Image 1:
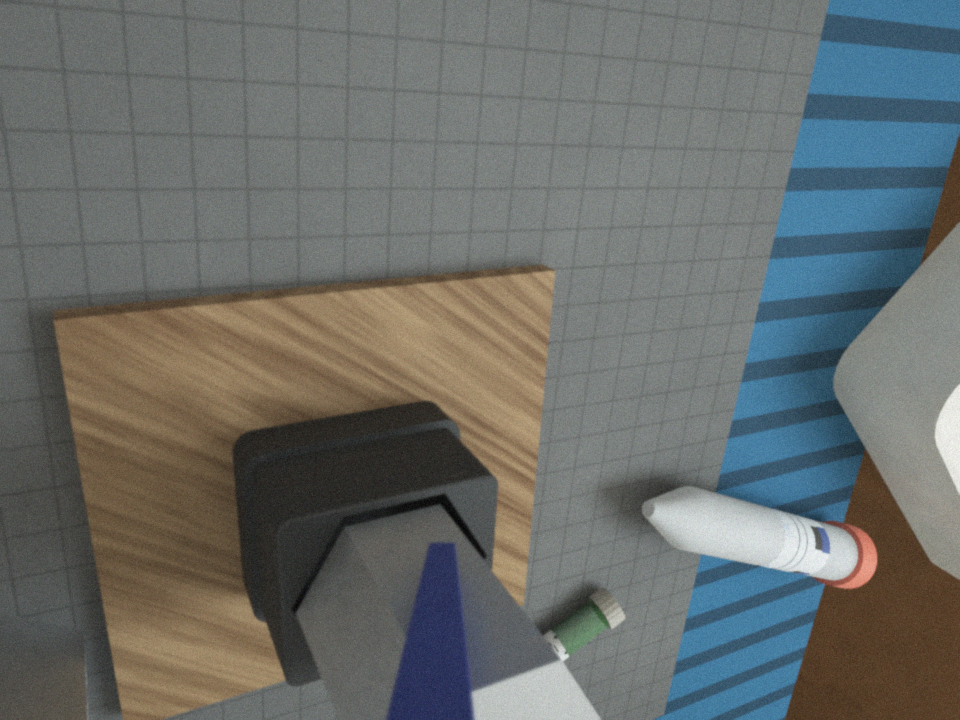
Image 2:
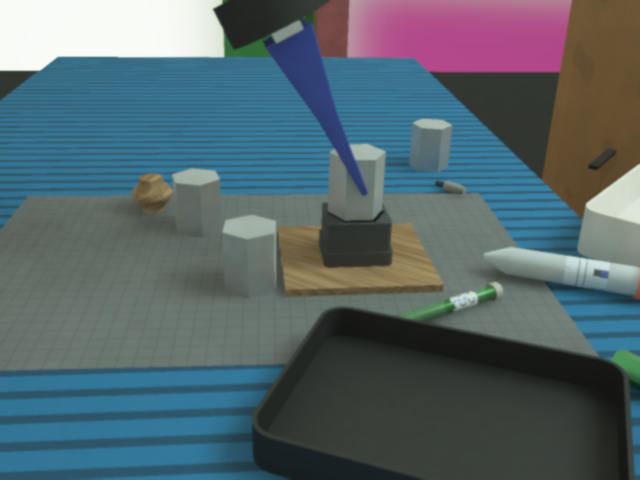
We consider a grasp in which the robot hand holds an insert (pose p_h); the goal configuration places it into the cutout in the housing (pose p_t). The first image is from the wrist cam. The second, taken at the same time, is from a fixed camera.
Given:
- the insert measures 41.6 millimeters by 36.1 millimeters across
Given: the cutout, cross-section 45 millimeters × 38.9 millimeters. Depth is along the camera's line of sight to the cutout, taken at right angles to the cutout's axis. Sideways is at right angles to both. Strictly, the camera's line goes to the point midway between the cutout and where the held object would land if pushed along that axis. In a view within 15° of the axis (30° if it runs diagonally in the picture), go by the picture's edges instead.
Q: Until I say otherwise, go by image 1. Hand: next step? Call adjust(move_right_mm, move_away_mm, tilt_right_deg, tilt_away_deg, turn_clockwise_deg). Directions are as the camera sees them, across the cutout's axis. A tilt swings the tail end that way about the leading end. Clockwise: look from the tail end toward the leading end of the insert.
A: adjust(0.9, 0.4, 0, 0, 0)
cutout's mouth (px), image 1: (394, 581)
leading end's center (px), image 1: (392, 586)
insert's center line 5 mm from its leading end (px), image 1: (401, 601)
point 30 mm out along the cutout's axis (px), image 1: (454, 681)
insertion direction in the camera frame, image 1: [-0.44, -0.36, 0.82]
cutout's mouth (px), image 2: (356, 212)
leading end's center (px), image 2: (355, 210)
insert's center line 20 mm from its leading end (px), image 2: (356, 186)
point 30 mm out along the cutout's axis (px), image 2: (357, 175)
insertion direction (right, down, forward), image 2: [-0.02, 0.90, 0.43]
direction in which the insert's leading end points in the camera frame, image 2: [-0.02, 0.90, 0.43]
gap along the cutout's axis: 1.4 mm
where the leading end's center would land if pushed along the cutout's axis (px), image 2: (354, 212)
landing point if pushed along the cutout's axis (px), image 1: (390, 582)
